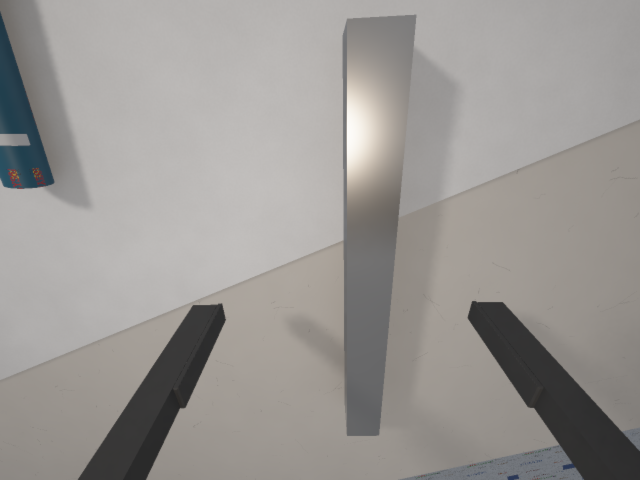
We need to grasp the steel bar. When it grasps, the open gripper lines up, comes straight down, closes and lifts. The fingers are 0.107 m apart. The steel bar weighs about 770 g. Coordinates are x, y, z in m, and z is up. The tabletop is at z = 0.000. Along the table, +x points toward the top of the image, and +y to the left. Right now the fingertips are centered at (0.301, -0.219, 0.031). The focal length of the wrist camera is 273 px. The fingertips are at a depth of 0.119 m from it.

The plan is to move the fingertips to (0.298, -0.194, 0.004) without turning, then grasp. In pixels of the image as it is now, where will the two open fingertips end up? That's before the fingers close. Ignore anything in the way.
(196, 281) and (396, 279)

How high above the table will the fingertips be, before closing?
0.004 m

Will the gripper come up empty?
No.

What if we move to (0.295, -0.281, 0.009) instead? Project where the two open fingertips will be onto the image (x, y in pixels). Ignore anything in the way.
(357, 291) and (566, 289)

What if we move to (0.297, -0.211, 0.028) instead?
(211, 312) and (446, 310)

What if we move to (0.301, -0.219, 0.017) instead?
(233, 292) and (455, 290)

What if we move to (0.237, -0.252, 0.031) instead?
(302, 404) and (501, 403)

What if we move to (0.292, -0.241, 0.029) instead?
(276, 322) and (510, 320)

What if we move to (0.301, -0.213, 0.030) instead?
(212, 309) and (454, 307)

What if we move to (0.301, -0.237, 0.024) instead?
(267, 301) and (501, 299)
